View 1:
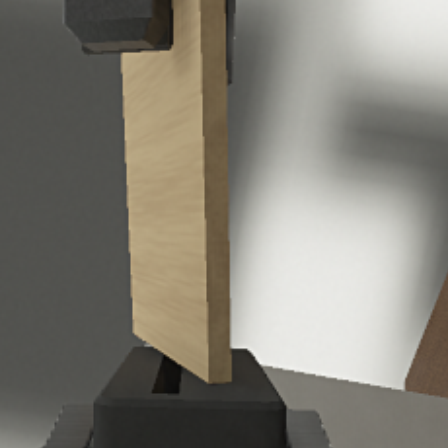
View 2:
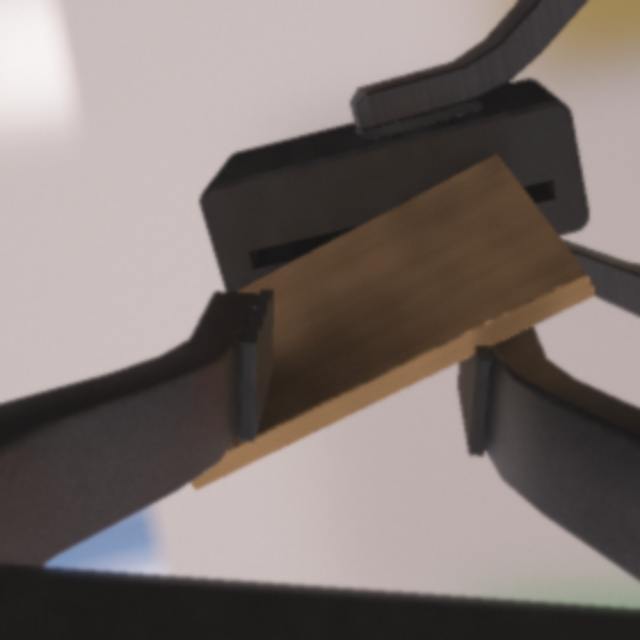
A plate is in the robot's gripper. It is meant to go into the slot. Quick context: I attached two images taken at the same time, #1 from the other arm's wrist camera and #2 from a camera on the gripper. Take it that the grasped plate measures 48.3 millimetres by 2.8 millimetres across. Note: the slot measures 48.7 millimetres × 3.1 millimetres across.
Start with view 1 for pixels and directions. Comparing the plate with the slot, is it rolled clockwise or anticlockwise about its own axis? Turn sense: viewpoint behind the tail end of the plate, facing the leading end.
Anticlockwise
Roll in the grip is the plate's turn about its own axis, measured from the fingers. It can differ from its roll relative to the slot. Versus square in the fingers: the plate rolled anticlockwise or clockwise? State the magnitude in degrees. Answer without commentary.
Anticlockwise, 31 degrees
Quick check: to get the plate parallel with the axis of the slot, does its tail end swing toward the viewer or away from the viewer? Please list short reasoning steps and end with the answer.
If it were straight, the plate would be seen about 84° from end-on
It's seen about 81° from end-on
Its tail end leans 84 - 81 = 3° toward the viewer, so its leading end points away from the viewer
So: Away
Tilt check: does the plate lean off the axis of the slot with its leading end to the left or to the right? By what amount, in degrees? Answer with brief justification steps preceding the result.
Leading end at (173, 354)
30 mm back along its center line: (166, 136)
If it were straight, that would be at (178, 137)
The difference has a component of 12.1 px to the left
At about 7.3 px/mm, that's 12.1 / 7.3 = 1.7 mm
Its tail end leans asin(1.7 / 30) = 3° that way, so its leading end points to the right
So: Right, 3 degrees
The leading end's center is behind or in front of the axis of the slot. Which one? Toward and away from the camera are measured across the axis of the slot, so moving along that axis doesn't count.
Behind
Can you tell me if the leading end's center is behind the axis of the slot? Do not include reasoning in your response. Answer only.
Yes
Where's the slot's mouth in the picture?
(170, 367)
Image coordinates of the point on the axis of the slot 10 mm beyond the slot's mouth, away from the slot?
(172, 293)
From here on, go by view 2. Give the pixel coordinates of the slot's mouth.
(399, 225)
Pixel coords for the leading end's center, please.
(360, 235)
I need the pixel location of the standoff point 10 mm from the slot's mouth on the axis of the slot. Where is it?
(400, 243)
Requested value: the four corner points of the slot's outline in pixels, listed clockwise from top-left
(248, 251), (553, 179), (557, 199), (253, 269)
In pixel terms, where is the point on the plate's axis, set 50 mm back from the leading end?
(379, 369)
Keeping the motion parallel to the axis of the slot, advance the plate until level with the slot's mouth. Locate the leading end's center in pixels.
(360, 233)
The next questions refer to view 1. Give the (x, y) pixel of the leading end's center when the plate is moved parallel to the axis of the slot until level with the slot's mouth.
(173, 362)
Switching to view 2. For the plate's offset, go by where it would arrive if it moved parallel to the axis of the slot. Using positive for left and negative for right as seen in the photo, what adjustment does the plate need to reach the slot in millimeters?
-6.1 mm
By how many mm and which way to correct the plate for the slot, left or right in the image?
6.1 mm right
